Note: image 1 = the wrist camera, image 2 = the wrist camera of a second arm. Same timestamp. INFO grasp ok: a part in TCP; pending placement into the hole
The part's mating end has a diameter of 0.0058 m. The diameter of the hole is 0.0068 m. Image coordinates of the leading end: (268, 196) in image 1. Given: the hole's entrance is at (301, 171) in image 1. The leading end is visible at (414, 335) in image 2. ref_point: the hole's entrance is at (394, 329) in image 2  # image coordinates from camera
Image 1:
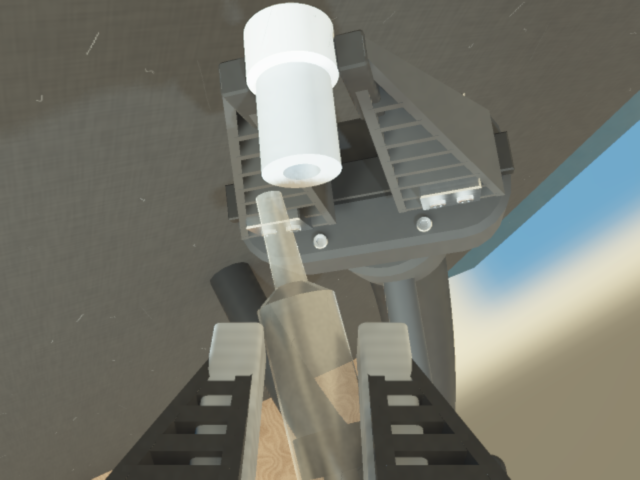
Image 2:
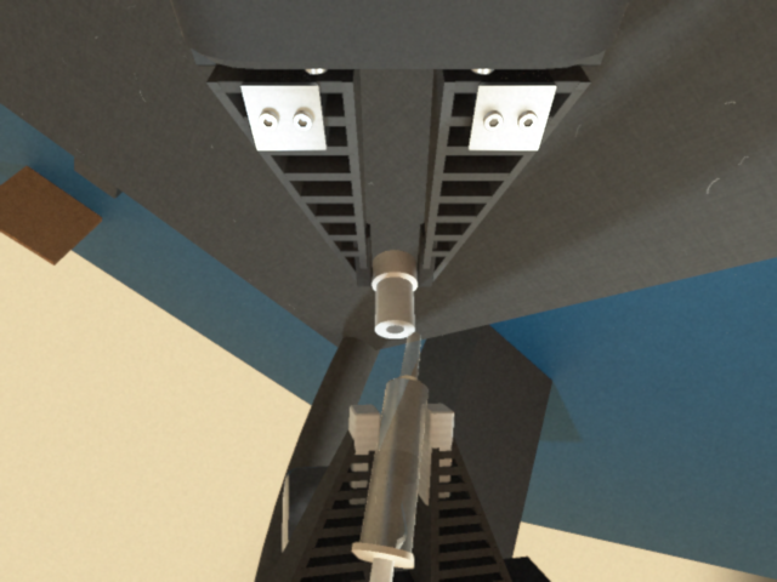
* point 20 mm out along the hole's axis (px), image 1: (312, 281)
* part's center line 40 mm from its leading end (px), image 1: (326, 420)
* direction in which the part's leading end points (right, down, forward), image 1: [-0.26, -0.93, 0.26]
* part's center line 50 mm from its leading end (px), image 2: (393, 486)
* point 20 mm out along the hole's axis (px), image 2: (395, 383)
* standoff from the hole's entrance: 3 mm
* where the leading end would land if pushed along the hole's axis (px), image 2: (414, 327)
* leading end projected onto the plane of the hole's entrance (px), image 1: (267, 181)

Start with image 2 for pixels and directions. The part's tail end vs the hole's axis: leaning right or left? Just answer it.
left

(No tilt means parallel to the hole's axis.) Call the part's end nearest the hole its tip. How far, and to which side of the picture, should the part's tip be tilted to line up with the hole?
8° to the left

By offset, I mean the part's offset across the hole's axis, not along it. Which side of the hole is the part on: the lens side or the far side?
the lens side

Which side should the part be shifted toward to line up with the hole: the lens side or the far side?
the far side

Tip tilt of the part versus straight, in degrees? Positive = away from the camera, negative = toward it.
+5°

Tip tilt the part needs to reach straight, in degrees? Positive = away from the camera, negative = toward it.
-5°

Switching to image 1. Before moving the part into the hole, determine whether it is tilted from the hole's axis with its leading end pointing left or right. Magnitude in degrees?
left, 9°

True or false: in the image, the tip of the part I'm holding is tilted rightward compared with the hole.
False
